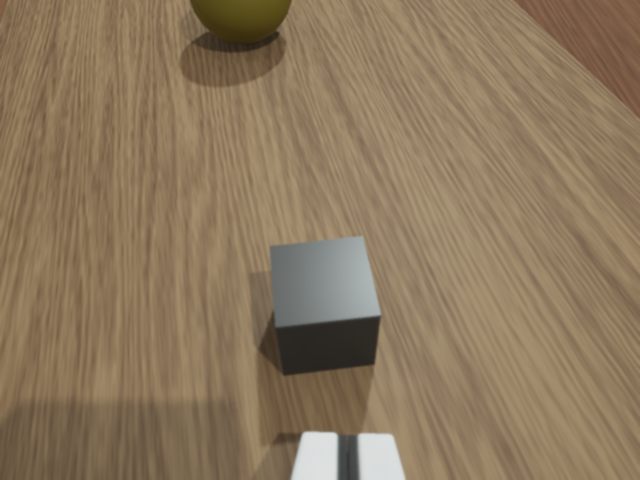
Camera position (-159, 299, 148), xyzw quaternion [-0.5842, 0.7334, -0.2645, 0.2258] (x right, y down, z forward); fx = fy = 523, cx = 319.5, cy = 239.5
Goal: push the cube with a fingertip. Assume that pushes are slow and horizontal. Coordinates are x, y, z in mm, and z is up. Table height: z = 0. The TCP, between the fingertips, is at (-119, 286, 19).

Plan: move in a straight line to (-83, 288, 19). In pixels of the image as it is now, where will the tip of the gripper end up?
(310, 332)

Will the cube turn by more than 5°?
Yes

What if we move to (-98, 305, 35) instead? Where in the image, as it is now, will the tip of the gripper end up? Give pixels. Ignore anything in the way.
(249, 363)

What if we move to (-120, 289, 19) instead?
(337, 464)

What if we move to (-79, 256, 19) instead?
(413, 299)

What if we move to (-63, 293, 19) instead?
(281, 278)
